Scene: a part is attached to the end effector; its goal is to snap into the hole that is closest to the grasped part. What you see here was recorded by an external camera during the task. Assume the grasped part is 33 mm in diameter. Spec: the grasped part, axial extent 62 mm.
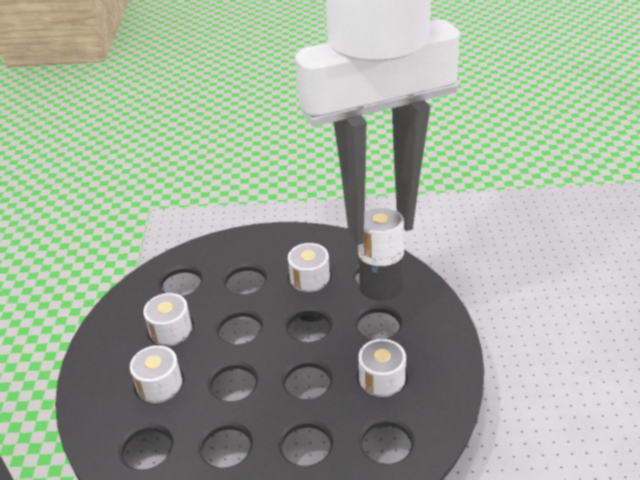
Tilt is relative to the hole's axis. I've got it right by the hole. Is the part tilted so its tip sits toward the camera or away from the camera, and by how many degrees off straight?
Tip toward the camera, 6.9°
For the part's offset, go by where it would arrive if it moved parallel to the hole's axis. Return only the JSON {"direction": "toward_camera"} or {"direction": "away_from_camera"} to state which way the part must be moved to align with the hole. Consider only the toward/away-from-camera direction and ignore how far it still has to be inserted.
{"direction": "toward_camera"}
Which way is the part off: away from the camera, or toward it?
away
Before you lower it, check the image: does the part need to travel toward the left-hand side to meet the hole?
Yes
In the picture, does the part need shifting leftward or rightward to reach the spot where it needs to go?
It needs shifting leftward.
